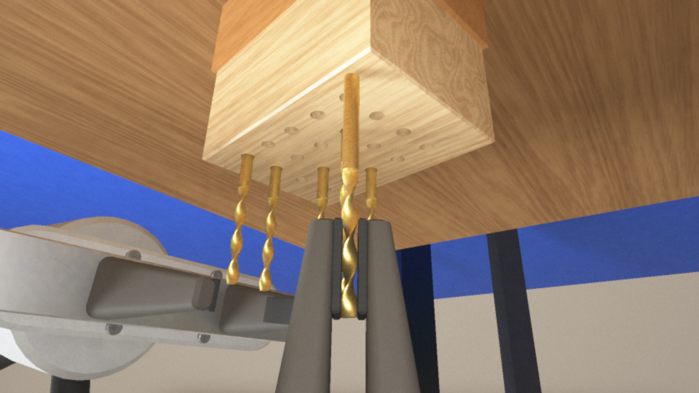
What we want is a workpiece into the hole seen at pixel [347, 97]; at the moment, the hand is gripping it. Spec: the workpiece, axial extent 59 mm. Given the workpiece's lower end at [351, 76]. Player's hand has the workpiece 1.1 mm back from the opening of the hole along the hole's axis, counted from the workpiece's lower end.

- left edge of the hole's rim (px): [339, 97]
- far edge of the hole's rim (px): [347, 102]
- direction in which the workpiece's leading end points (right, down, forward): [0.02, -0.93, 0.36]
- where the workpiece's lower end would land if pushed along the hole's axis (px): [351, 73]
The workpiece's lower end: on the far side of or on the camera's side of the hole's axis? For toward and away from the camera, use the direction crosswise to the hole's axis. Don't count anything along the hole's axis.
camera's side
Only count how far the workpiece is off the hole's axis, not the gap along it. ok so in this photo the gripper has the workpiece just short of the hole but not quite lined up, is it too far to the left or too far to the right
too far to the right
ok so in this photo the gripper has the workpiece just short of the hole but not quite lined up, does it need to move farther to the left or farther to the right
farther to the left
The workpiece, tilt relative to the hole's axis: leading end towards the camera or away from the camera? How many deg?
towards, 3.2°
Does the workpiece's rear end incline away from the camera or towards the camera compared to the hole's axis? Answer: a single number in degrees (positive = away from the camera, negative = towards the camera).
3.2
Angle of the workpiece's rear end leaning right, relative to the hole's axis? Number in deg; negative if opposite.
0.2
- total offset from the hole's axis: 10.4 mm
